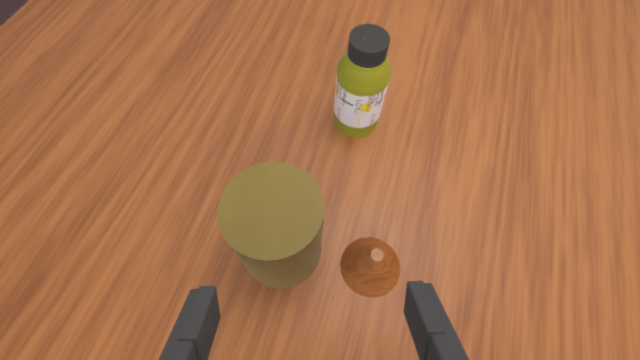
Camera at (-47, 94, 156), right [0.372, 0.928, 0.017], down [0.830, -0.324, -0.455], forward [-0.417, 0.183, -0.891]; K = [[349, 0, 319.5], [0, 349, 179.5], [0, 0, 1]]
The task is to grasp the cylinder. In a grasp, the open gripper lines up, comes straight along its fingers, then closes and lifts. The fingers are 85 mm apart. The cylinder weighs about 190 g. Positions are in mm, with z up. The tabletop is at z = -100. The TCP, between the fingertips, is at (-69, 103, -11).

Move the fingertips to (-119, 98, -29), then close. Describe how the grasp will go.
It's held firmly, and lifts cleanly.

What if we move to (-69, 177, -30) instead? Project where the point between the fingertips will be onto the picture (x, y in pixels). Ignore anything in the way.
(440, 251)

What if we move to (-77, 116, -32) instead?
(331, 280)
